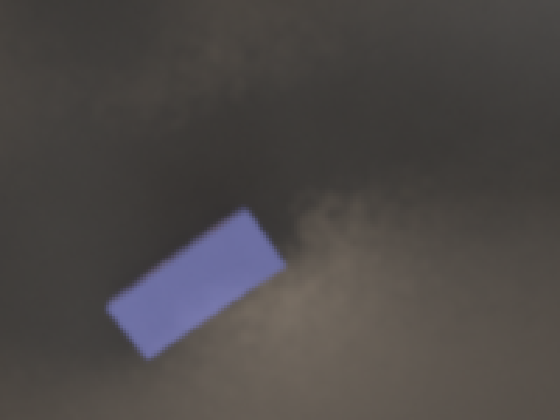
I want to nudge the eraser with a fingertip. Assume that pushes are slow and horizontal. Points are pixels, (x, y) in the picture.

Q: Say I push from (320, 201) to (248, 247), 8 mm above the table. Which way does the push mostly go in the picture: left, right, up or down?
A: left

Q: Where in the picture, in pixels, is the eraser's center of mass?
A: (195, 282)

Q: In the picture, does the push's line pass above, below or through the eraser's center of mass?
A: Through it

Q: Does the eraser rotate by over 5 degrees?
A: No.
